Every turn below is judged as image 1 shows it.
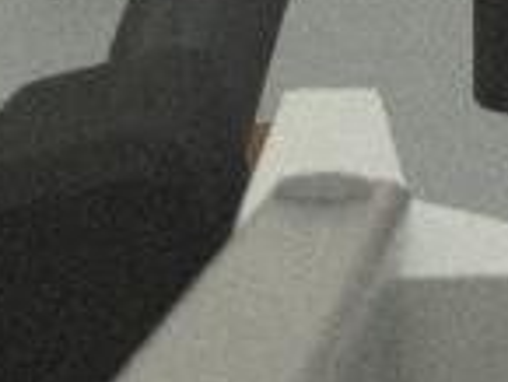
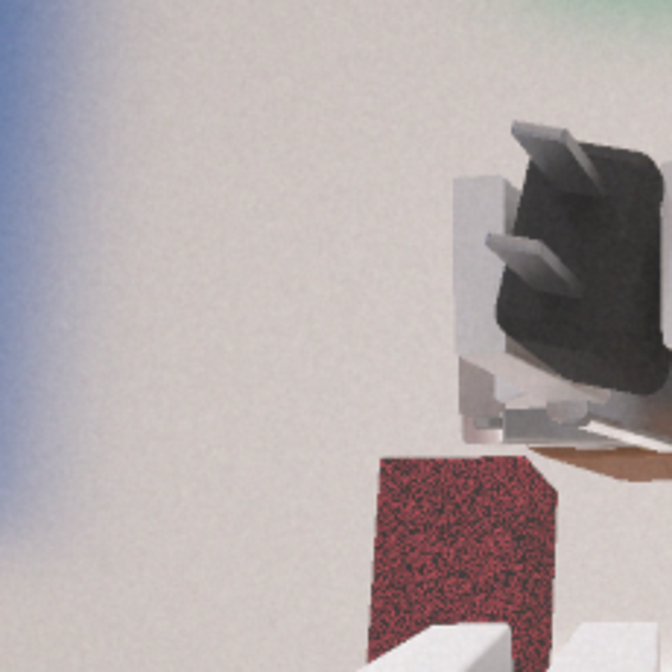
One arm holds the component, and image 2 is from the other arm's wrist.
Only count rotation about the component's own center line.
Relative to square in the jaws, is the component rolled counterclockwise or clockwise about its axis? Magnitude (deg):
Counterclockwise, 12.9°

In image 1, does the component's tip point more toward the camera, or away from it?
Away

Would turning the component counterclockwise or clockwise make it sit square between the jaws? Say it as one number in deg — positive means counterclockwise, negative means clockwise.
-12.9
